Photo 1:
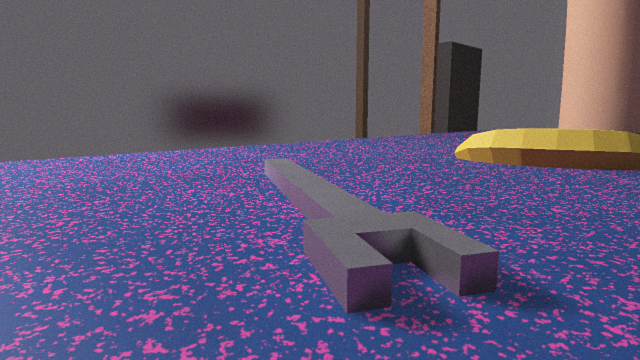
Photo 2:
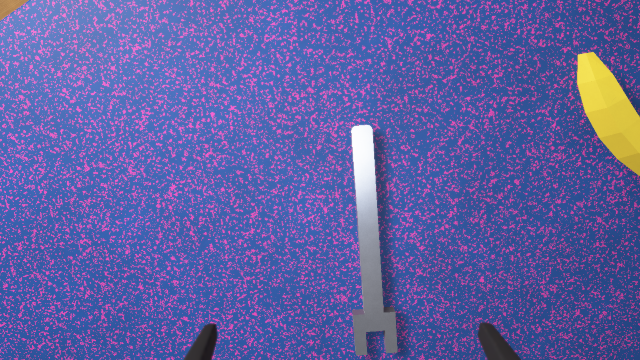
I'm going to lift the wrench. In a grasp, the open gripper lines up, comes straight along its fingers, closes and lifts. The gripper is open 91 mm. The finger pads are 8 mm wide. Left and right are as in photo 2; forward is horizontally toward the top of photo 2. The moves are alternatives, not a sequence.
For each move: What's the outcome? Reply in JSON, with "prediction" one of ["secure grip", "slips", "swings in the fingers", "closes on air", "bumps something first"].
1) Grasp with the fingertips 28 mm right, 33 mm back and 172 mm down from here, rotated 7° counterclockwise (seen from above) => {"prediction": "secure grip"}
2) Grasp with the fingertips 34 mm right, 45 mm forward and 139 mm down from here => {"prediction": "closes on air"}
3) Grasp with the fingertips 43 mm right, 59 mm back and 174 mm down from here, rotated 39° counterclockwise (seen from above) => {"prediction": "swings in the fingers"}
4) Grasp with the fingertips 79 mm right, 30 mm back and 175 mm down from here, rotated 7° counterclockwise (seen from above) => {"prediction": "bumps something first"}
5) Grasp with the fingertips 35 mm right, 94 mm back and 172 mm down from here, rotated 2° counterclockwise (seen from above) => {"prediction": "secure grip"}
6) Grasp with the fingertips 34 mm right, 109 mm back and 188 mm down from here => {"prediction": "bumps something first"}
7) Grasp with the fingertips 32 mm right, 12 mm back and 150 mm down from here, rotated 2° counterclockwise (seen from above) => {"prediction": "closes on air"}
